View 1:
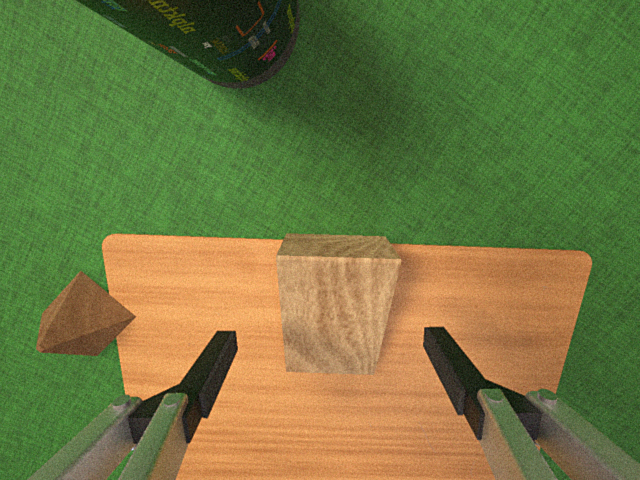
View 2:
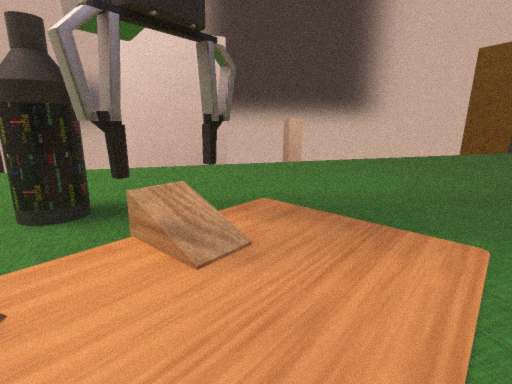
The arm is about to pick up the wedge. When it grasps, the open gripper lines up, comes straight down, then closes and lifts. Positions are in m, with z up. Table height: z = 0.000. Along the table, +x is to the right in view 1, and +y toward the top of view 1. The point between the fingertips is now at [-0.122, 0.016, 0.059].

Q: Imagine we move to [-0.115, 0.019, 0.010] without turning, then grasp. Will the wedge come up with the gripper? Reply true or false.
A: true

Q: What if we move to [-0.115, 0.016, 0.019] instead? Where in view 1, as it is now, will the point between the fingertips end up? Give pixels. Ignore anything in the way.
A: [341, 296]

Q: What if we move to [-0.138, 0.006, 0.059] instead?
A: [293, 357]
